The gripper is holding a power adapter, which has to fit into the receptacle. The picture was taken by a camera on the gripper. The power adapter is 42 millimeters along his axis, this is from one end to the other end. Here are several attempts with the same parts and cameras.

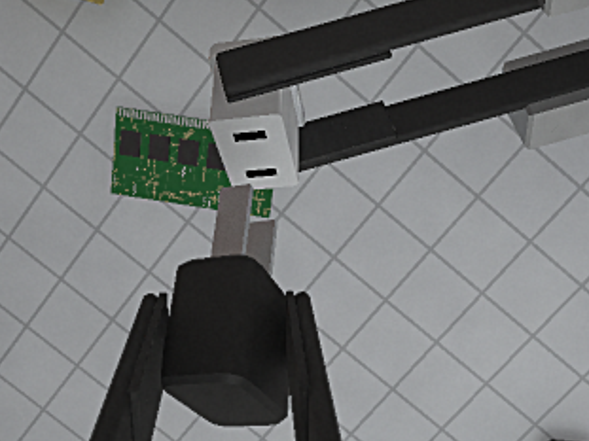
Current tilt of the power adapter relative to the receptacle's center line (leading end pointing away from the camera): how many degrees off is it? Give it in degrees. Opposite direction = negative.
-5
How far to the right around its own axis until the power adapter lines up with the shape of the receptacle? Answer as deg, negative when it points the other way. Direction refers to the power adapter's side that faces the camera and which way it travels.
10
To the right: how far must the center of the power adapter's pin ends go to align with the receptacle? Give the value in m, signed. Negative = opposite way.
0.001
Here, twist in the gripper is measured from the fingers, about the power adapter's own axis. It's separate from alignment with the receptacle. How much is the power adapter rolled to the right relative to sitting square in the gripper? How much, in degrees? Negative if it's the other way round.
-23

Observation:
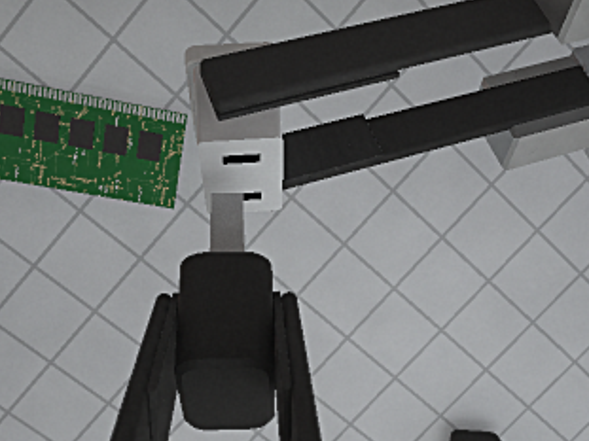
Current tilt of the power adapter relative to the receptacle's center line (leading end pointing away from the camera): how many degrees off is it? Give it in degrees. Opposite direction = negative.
7
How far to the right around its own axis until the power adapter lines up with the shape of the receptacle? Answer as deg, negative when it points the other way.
-1
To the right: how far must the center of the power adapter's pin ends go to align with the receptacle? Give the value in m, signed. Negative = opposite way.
0.003
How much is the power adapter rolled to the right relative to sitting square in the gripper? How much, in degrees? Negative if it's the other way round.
0

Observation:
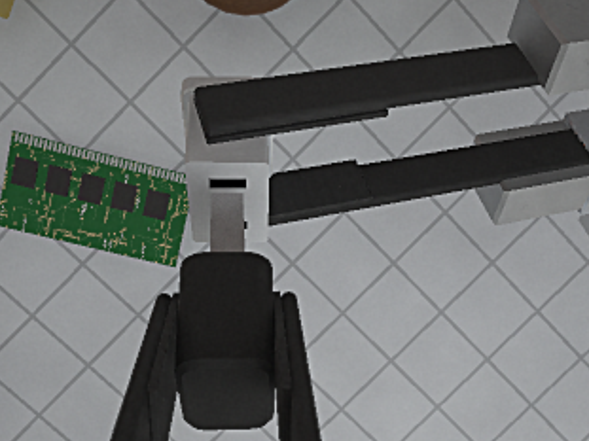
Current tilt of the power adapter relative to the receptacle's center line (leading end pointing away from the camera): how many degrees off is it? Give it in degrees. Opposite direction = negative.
0
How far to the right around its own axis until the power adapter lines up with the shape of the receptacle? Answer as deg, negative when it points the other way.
0
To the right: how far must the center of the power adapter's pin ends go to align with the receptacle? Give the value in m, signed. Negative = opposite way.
0.000
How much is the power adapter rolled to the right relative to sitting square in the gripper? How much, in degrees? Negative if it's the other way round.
0

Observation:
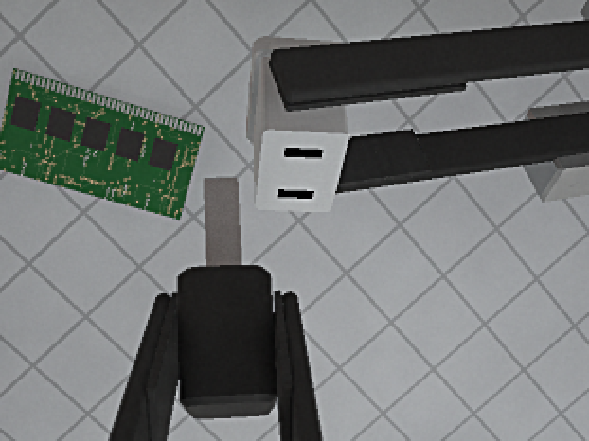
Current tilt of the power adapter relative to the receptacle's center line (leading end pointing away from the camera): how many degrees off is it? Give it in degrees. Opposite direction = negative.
-16
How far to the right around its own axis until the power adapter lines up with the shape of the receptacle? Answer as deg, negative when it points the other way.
4
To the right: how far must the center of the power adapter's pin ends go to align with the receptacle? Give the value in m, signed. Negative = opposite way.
0.015
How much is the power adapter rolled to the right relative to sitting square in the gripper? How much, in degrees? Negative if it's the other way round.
0

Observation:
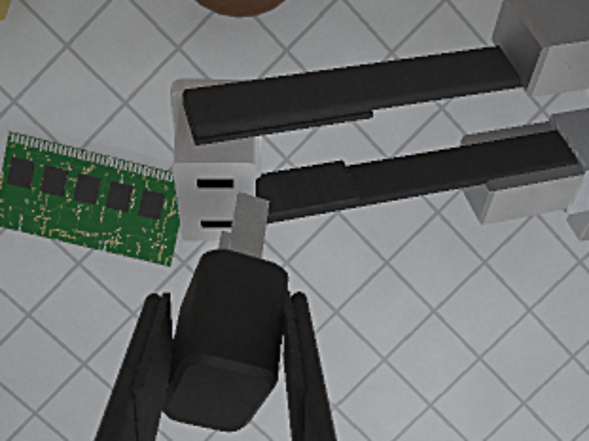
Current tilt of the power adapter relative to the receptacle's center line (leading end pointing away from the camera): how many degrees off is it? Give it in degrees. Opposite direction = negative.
0
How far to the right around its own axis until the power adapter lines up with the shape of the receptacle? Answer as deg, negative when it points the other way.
-17
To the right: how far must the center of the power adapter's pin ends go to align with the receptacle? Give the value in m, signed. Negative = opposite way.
-0.006
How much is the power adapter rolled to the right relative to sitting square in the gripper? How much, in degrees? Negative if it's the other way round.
17
